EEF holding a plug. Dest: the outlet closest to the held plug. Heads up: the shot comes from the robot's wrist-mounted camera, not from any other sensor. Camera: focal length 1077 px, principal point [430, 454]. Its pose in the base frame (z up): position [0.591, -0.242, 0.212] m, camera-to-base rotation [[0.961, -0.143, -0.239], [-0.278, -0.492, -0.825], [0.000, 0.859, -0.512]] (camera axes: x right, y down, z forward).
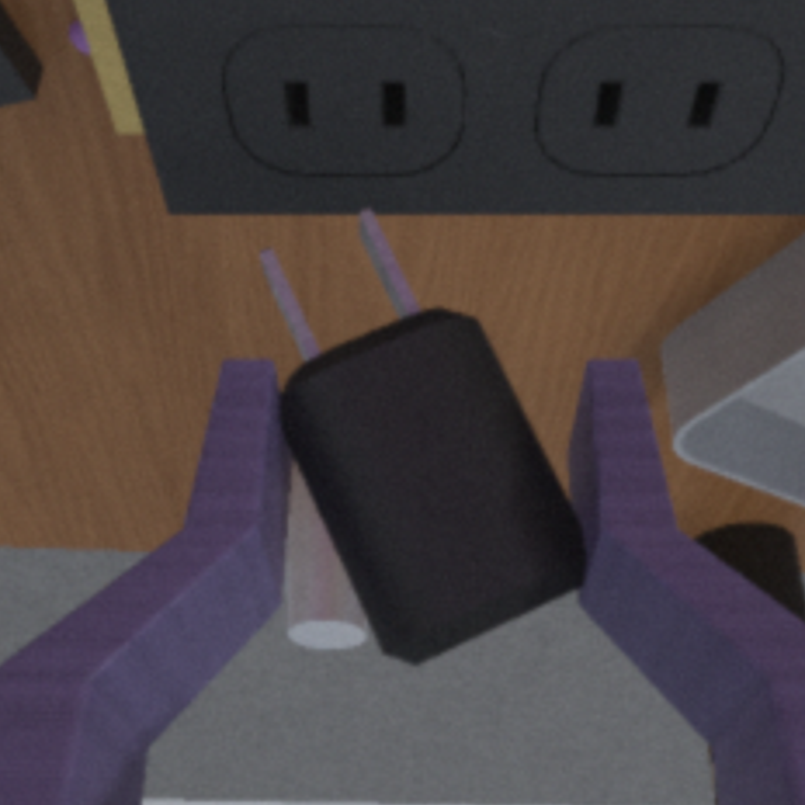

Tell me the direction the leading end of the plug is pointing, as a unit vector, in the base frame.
[-0.32, 0.42, -0.85]
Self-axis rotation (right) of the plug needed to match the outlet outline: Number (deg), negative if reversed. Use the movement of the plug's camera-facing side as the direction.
0
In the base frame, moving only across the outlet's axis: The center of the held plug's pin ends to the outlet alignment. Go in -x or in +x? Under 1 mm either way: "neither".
+x
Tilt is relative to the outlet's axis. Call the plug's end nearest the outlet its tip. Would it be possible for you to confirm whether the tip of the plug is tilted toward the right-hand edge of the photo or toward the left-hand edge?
It is tilted toward the left-hand edge.
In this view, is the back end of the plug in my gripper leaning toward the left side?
No
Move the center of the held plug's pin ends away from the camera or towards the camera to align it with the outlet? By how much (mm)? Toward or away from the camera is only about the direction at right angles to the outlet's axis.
0.2 mm away
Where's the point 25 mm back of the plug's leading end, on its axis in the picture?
[402, 422]
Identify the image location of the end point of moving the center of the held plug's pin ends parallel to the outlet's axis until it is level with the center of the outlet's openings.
[325, 103]
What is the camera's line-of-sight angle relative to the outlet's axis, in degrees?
41
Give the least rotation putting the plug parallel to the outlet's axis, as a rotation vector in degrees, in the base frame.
[-25, -19, 0]
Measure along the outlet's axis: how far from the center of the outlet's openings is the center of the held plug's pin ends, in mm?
23.7 mm
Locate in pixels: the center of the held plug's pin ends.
[315, 238]
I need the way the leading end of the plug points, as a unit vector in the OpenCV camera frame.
[-0.43, -0.89, 0.16]
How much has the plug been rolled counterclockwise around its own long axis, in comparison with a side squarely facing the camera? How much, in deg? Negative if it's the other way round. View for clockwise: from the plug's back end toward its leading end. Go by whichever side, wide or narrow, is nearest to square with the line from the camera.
-8
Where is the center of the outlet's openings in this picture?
[345, 106]
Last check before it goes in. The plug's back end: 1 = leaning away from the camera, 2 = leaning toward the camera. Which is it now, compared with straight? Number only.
1
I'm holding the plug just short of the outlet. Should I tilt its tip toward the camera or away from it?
Away from the camera.
